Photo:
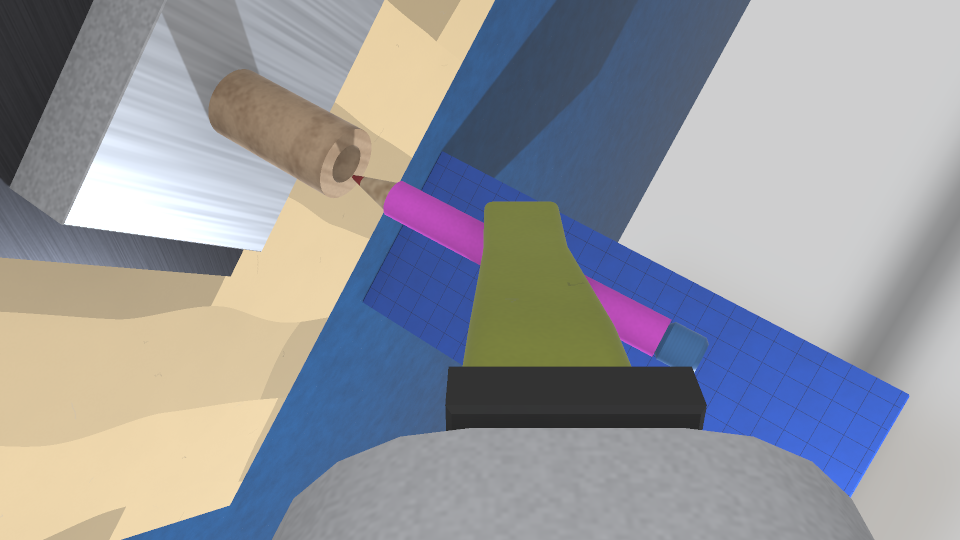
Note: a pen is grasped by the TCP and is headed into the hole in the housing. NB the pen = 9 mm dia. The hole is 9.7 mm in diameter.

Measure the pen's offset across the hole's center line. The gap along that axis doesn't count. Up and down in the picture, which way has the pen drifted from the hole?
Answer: Down

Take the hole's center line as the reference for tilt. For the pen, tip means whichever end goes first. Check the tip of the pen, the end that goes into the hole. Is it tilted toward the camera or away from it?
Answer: Toward the camera

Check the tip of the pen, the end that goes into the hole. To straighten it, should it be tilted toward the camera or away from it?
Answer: Away from it

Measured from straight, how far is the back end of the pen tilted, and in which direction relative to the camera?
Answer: 5°, away from the camera

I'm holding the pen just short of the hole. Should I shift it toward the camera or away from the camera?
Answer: I should shift it toward the camera.

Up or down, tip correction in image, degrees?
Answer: Up 2°
